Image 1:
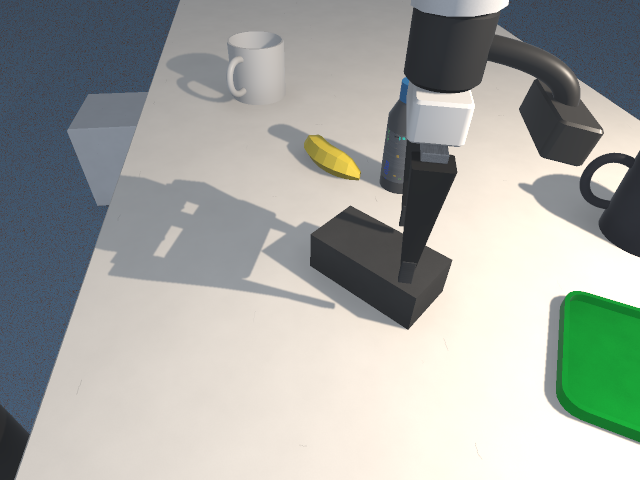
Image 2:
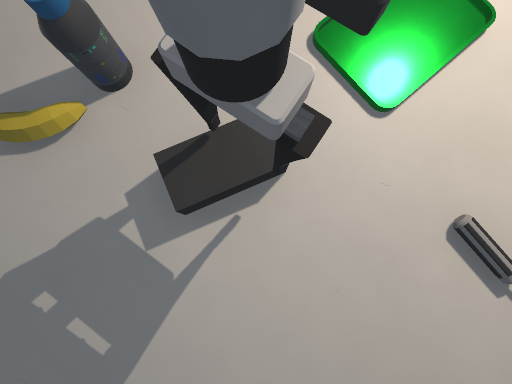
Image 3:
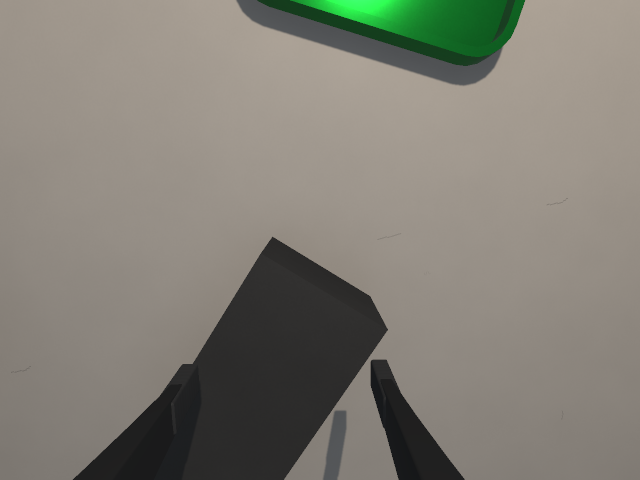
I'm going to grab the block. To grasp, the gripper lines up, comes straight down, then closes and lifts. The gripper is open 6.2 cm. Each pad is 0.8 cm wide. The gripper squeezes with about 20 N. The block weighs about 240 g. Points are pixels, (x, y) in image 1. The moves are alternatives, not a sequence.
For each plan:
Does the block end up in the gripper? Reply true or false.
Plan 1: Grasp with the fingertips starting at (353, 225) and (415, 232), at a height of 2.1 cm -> false
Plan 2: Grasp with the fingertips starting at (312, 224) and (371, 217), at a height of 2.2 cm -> false
